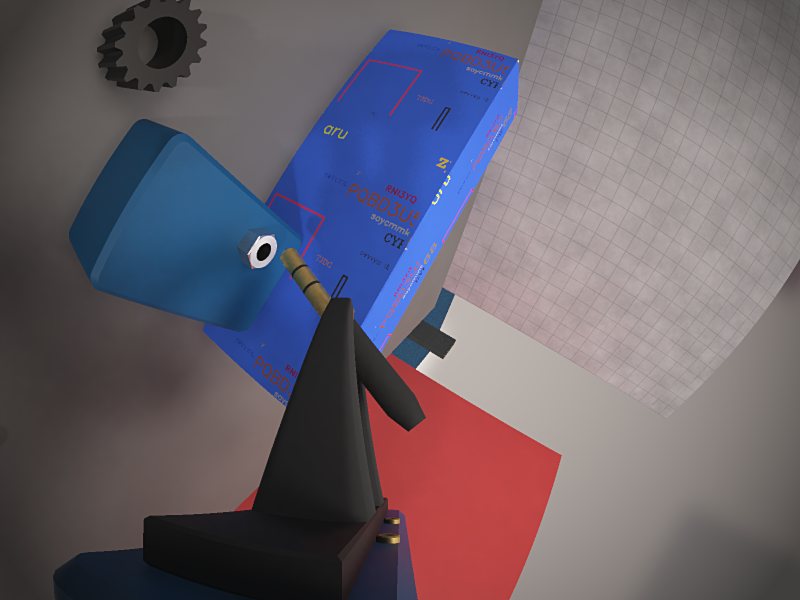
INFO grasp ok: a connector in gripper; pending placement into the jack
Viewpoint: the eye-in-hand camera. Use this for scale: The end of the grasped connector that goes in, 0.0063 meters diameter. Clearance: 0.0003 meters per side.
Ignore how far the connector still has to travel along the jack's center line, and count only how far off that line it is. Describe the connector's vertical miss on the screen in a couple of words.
Too far up
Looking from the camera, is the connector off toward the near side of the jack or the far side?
Far side
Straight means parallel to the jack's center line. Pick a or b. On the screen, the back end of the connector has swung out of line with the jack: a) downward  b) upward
a
